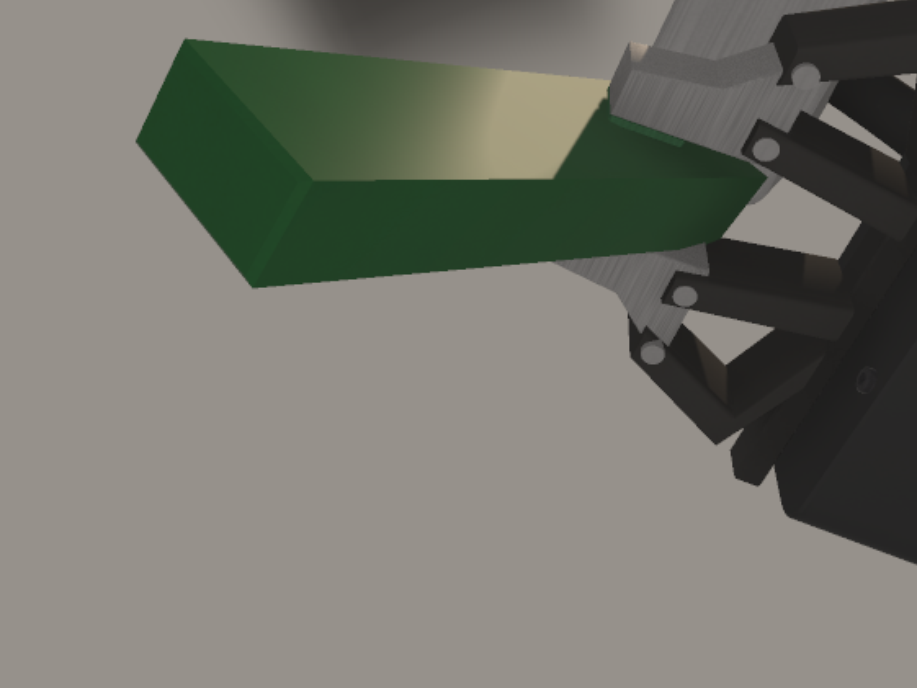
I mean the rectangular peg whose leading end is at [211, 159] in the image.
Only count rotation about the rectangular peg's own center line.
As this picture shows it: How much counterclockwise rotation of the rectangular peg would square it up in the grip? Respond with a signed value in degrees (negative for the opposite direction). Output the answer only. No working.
5
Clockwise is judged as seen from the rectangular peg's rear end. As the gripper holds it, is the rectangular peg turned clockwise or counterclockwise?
Counterclockwise
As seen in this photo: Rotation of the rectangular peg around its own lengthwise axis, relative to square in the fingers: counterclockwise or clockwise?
Clockwise
